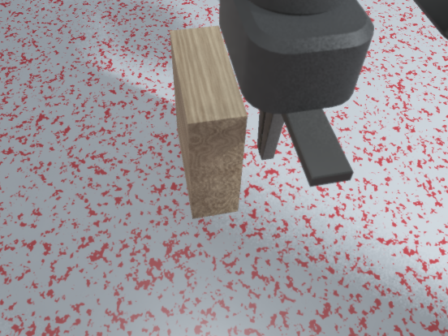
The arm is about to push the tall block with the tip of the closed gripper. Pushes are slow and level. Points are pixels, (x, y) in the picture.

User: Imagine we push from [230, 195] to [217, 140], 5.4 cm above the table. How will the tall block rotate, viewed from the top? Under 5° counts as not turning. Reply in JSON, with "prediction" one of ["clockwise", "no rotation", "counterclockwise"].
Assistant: {"prediction": "no rotation"}
